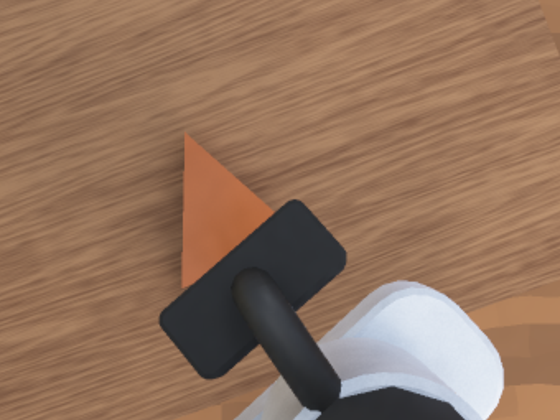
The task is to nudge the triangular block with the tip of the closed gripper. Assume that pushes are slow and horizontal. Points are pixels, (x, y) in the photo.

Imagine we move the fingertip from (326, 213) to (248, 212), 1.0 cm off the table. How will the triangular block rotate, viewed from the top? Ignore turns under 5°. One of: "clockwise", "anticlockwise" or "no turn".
clockwise
